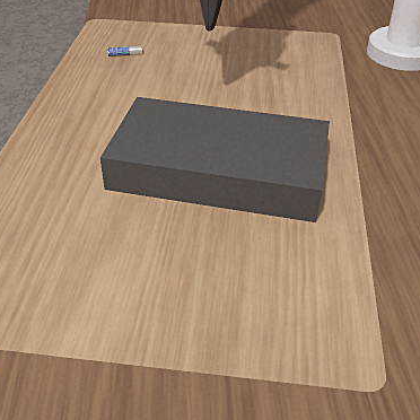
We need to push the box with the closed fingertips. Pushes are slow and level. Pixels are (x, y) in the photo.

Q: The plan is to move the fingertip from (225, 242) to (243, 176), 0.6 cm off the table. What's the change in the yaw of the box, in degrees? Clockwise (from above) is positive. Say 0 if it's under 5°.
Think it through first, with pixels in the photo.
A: In the photo, it goes mostly up.
The center of mass is at (219, 154). Projected to the push's height, it's at (219, 165).
The push's line passes right of the center of mass.
Pushing up, right of the center of mass, turns it counterclockwise.
Answer: -15
